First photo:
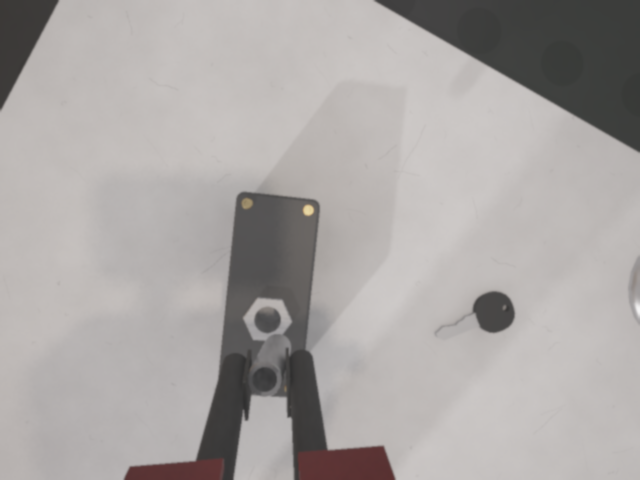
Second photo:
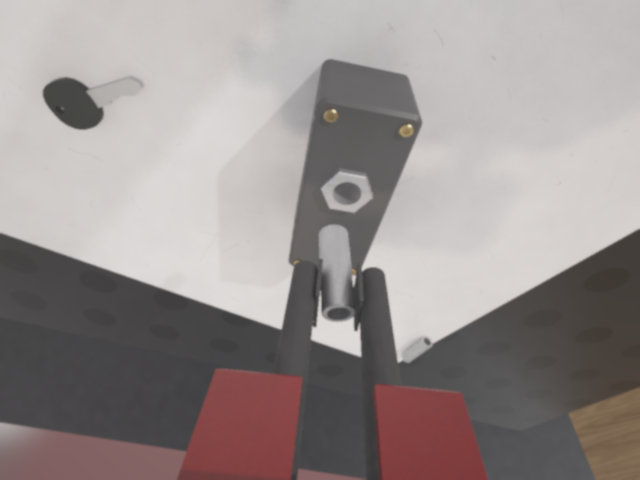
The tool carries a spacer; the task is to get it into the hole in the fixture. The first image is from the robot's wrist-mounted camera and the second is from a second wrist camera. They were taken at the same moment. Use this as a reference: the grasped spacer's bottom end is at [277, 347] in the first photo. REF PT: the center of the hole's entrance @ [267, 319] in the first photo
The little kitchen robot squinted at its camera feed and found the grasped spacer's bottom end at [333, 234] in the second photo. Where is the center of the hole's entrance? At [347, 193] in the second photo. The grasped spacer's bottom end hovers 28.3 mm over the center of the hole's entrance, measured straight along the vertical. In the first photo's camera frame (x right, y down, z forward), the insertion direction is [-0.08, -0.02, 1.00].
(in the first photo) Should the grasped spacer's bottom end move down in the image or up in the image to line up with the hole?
up
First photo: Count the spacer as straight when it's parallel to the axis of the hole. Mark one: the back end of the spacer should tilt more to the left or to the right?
right
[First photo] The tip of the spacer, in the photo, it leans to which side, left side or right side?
right
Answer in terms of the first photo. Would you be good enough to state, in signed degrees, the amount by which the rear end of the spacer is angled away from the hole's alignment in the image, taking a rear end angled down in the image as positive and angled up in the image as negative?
-2°
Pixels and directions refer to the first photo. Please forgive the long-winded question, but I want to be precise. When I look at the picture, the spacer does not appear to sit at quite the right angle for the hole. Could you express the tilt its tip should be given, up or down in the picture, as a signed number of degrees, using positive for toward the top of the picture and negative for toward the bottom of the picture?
+2°
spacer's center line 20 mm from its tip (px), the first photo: [270, 365]
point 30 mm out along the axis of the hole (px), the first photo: [262, 339]
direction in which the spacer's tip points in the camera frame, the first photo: [-0.01, 0.01, 1.00]
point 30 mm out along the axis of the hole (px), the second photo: [347, 246]
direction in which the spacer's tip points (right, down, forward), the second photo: [-0.02, -0.74, 0.67]
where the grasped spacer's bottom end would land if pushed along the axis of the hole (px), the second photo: [334, 185]
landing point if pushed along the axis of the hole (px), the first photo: [279, 327]
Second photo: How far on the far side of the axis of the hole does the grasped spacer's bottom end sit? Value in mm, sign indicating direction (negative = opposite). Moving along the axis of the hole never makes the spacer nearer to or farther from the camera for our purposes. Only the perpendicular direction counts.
-4.2
